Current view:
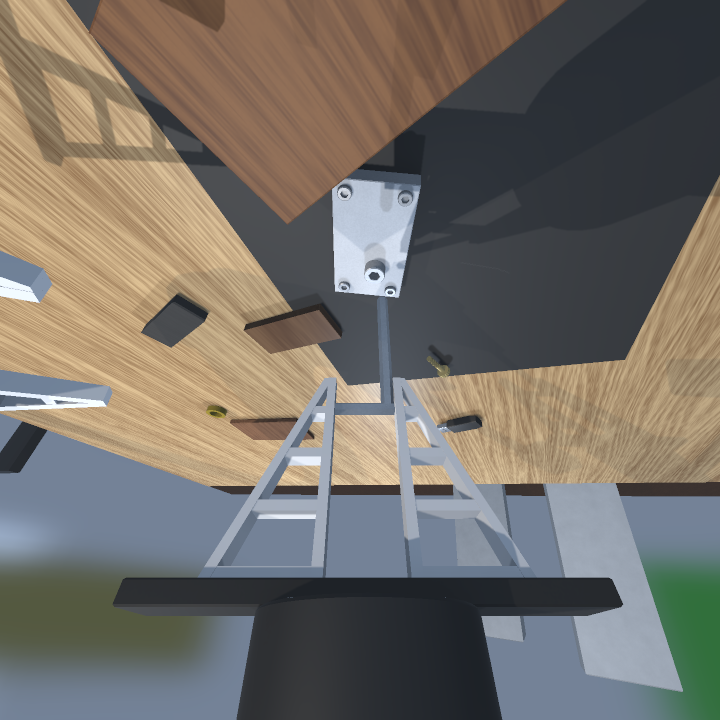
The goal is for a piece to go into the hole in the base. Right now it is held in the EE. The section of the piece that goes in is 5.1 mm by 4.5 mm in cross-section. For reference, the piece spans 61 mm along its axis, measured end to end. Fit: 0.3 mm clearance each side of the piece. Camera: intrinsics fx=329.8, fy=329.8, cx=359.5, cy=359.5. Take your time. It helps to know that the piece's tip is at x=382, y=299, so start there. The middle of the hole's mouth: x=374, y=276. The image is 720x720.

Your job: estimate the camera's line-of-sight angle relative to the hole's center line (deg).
41.9

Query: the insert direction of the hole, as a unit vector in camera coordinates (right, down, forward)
[0.09, -0.83, 0.56]

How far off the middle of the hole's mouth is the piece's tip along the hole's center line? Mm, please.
14 mm

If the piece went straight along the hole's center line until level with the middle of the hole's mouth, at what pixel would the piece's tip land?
x=383, y=279

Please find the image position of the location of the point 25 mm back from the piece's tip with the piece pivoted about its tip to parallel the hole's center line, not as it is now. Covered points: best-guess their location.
x=378, y=339

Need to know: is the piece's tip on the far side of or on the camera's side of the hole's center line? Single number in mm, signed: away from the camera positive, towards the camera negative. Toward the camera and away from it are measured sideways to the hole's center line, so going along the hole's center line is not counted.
2

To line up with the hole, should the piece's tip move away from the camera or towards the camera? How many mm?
2 mm towards

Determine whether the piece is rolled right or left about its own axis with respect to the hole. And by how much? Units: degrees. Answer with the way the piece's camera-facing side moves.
Unclear from this view: probably between 9.0 deg left and 21.0 deg right. A closer look or another angle would help.

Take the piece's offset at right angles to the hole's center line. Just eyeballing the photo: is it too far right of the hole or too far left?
It's too far right.

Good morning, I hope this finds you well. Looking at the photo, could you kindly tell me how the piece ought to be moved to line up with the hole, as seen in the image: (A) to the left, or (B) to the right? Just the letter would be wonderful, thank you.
A

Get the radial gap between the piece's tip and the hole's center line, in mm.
5
